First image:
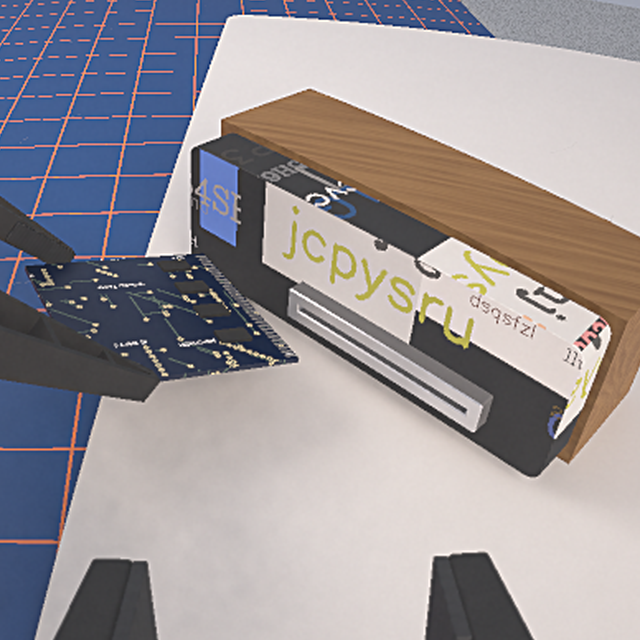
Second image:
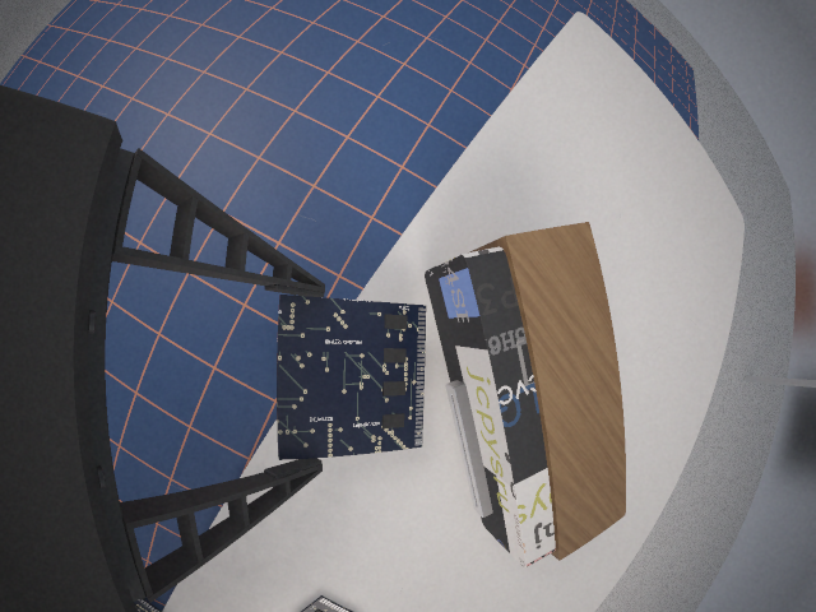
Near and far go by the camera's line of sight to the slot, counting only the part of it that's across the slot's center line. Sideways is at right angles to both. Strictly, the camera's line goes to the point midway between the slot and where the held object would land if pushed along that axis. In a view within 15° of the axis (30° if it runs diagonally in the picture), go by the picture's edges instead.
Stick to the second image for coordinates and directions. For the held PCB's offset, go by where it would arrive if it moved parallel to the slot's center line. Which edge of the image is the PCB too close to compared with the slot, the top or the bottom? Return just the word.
top
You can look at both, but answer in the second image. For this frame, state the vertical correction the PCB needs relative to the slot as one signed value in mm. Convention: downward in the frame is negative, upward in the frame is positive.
-40.8 mm
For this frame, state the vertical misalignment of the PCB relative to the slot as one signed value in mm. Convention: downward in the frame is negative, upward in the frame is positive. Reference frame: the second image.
+40.8 mm
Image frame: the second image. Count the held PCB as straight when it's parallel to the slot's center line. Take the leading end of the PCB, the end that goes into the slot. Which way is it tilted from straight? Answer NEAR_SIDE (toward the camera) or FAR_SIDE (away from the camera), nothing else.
FAR_SIDE
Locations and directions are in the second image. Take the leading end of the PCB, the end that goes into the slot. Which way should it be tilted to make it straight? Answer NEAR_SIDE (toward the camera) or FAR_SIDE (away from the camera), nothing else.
NEAR_SIDE
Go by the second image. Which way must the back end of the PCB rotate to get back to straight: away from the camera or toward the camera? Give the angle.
Away from the camera, 18.0°
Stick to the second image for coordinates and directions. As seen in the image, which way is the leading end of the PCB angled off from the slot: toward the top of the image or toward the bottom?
bottom
